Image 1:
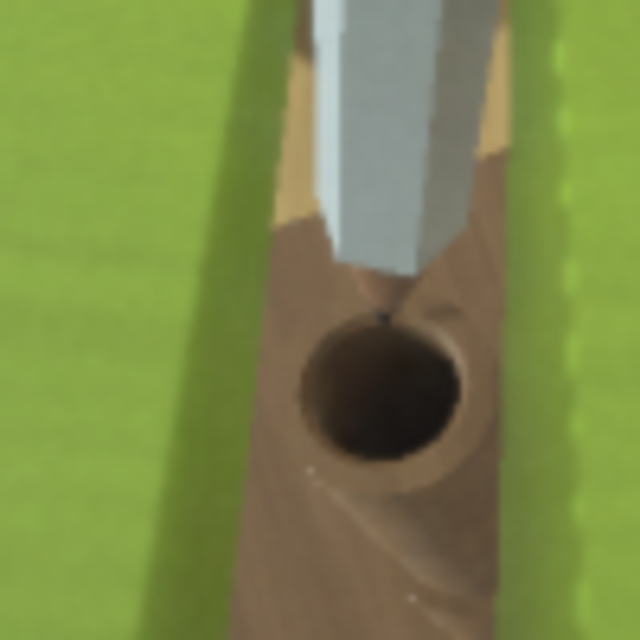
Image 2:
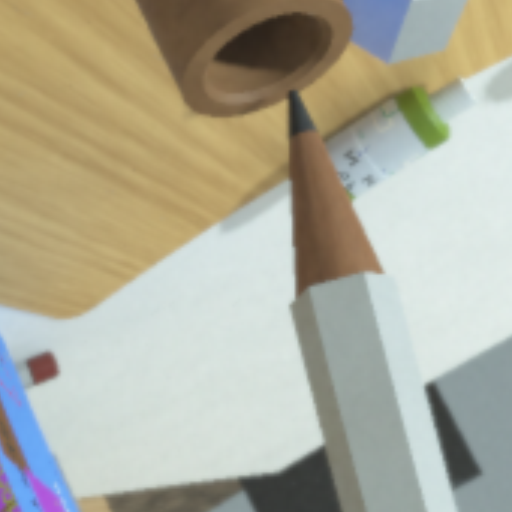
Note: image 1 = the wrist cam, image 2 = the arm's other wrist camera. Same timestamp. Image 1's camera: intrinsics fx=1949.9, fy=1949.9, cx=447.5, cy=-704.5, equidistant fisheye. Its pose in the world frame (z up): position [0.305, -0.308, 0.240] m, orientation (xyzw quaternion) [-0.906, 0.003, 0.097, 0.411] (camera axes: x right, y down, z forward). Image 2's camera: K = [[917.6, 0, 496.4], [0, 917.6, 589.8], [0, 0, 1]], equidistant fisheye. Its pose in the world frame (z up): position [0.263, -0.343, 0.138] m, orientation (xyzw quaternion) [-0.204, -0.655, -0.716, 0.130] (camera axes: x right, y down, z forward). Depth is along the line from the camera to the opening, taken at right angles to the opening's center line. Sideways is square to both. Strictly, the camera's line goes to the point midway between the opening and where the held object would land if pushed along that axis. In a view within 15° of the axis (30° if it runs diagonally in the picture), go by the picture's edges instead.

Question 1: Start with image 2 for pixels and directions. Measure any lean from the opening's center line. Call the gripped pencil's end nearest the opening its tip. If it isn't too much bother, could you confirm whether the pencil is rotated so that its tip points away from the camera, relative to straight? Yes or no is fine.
No
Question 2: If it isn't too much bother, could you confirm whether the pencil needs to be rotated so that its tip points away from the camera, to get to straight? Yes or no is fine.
Yes
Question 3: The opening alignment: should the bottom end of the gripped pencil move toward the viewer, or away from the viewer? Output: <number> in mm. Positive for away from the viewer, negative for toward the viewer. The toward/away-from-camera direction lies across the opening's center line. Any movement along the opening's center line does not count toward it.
-5.8
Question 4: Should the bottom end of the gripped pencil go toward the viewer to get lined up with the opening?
yes
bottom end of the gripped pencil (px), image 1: [384, 317]
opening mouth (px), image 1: [383, 389]
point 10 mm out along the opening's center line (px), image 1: [356, 352]
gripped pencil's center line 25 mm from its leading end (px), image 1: [392, 199]
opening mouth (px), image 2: [268, 59]
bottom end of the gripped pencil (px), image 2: [292, 92]
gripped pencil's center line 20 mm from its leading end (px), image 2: [335, 264]
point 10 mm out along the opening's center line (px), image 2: [309, 134]
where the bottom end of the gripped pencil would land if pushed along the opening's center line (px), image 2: [287, 82]
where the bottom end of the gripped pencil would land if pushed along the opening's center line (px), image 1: [387, 322]
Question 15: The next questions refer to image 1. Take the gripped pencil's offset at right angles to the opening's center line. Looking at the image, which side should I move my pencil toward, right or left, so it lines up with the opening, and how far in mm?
Left, 3.4 mm
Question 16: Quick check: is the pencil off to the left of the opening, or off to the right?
It's off to the right.
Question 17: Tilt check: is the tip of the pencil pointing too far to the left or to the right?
left
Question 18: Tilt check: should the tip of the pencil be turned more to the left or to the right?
right
